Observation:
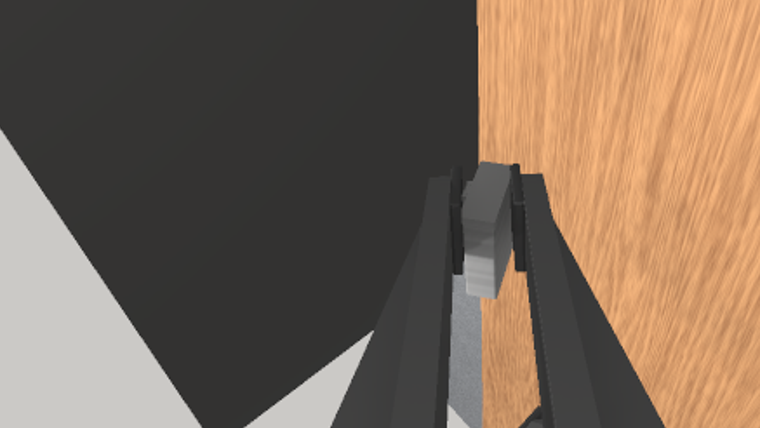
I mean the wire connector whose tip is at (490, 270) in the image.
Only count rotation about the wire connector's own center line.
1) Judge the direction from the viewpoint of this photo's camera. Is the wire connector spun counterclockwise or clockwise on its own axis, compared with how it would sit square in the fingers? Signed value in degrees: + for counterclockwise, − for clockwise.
-16
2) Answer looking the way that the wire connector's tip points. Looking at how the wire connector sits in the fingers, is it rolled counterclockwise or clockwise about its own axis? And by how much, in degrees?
clockwise, 16°
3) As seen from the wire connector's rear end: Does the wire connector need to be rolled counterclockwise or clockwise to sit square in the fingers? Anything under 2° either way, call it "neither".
counterclockwise
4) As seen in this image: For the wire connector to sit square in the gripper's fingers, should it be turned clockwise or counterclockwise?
counterclockwise
